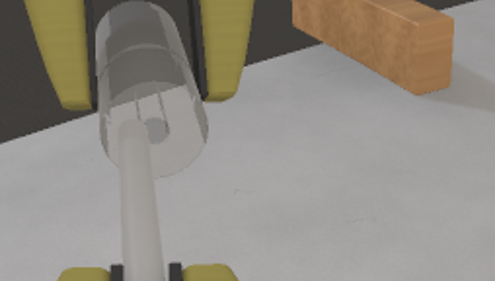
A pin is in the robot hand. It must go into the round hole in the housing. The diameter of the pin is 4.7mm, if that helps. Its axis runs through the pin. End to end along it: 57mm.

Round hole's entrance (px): (154, 132)
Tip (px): (132, 132)
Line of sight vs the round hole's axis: 27.5°
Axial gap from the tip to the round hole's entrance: 9.1 mm
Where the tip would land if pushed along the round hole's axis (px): (129, 108)

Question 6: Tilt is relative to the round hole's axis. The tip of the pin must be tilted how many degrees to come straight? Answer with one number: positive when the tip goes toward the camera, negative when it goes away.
+3.6°

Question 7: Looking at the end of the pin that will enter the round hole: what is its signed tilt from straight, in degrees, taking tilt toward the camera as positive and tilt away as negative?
-3.6°

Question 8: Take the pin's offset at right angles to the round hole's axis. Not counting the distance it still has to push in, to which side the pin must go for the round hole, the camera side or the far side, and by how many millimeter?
To the far side, 5.3 mm.

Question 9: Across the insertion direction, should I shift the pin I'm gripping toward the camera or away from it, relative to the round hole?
I should shift it away from the camera.

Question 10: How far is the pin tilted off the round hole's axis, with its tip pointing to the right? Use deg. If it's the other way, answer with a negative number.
+1.0
